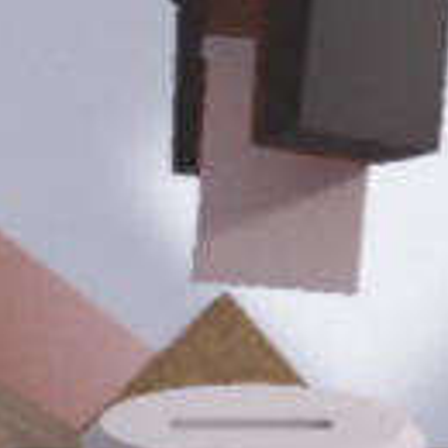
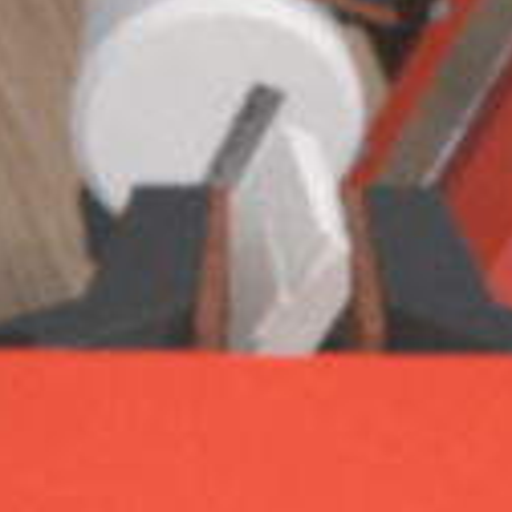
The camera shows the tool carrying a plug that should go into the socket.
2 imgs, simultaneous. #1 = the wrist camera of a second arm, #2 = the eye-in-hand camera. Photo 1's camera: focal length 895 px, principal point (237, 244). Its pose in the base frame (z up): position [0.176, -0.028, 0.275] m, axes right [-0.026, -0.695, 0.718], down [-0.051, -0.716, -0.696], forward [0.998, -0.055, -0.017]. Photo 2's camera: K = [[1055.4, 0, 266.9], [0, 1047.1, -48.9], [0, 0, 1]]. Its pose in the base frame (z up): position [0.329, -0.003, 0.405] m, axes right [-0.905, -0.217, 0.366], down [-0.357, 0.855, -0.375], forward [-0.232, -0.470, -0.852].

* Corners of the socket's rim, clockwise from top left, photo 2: (254, 80), (288, 93), (226, 205), (194, 193)
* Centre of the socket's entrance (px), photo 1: (248, 423)
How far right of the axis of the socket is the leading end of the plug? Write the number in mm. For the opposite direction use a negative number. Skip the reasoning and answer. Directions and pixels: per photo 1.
3
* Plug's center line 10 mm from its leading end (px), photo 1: (281, 207)
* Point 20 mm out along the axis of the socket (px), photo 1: (248, 263)
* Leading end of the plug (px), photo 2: (260, 191)
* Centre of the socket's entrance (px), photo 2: (240, 144)
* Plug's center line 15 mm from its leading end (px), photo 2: (277, 254)
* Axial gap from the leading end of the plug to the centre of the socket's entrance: 17 mm
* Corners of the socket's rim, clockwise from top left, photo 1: (166, 417), (330, 417), (335, 428), (162, 428)
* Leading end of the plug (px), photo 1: (275, 287)
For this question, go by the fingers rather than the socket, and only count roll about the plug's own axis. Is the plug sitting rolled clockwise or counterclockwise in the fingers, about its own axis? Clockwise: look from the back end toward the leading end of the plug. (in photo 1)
Clockwise
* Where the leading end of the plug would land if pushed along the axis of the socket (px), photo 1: (274, 423)
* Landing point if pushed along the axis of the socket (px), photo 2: (249, 126)
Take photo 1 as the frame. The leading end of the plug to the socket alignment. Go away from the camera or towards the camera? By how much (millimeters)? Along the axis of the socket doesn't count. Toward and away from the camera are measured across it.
0 mm
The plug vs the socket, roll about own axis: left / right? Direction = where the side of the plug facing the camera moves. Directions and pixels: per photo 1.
Left
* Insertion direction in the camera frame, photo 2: [-0.10, -0.35, 0.93]
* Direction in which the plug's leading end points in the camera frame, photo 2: [-0.14, -0.29, 0.95]
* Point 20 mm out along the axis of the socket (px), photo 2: (251, 223)
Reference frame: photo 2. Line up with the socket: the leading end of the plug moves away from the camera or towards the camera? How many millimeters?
3 mm away
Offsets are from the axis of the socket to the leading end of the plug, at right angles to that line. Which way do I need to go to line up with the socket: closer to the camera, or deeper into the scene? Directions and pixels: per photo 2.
Deeper into the scene.
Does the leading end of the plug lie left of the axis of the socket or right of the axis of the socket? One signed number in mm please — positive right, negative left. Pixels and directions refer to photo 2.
2
